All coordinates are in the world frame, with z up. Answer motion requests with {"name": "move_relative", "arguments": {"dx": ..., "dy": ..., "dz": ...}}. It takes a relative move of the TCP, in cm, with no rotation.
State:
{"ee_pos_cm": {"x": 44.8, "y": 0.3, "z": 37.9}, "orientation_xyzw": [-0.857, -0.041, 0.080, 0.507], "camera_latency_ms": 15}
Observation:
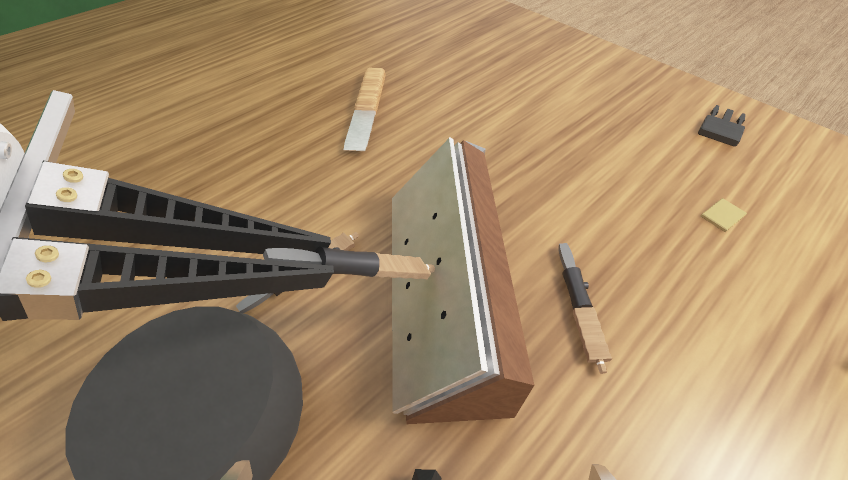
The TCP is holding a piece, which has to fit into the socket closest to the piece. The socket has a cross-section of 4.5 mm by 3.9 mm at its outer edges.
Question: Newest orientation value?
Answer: [-0.857, -0.041, 0.080, 0.507]
